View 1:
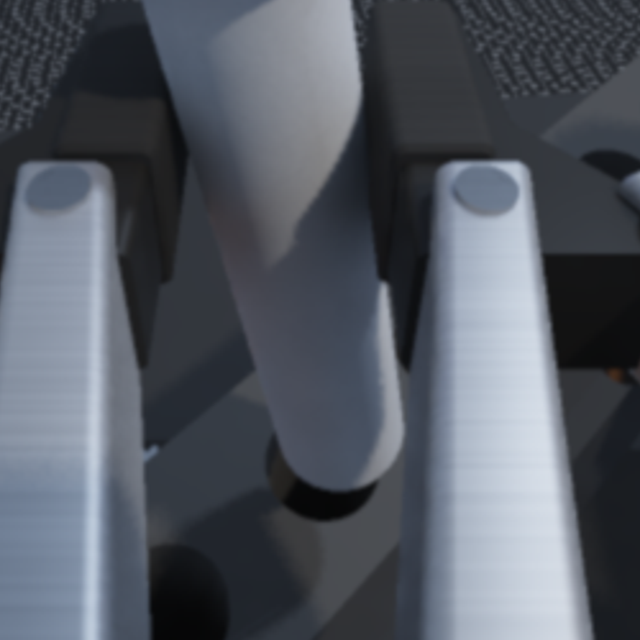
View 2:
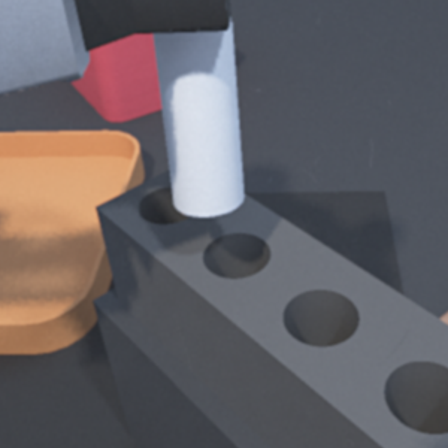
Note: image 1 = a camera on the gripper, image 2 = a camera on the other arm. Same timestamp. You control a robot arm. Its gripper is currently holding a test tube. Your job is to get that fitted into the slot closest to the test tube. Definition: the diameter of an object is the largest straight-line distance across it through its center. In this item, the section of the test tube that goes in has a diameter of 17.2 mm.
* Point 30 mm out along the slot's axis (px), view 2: [228, 161]

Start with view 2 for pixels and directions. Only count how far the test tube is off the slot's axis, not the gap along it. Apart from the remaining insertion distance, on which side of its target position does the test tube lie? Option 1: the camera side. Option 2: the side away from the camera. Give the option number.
1

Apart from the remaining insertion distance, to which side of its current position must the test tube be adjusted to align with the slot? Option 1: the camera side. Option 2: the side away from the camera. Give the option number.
2
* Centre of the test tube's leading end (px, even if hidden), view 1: [341, 430]
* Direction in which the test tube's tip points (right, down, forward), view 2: [0.04, 0.88, 0.47]
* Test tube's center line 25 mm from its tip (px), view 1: [317, 323]
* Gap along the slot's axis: 19.2 mm

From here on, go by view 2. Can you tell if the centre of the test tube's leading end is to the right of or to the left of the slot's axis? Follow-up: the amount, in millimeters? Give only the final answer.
5.6 mm left

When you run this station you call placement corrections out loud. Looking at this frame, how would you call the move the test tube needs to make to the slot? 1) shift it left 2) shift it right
2
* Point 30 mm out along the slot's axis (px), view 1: [329, 350]

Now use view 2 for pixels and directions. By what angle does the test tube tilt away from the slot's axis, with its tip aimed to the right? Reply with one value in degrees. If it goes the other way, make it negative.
-0.9

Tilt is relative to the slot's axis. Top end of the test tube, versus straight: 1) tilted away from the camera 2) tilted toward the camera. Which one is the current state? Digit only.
1

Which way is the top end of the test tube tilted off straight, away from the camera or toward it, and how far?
Away from the camera, 8.9 degrees
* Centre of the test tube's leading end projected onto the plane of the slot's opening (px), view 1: [335, 496]
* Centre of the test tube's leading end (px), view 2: [209, 202]
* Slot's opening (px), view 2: [236, 254]
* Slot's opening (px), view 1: [322, 462]
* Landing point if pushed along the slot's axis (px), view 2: [216, 259]
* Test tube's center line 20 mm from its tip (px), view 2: [202, 127]

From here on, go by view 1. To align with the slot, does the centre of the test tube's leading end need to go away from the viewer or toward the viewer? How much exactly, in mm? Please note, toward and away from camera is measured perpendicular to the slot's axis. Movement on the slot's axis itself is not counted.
5.1 mm away

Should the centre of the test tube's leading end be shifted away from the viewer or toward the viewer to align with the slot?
Away

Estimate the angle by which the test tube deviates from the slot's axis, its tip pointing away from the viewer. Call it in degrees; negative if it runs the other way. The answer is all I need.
1.4
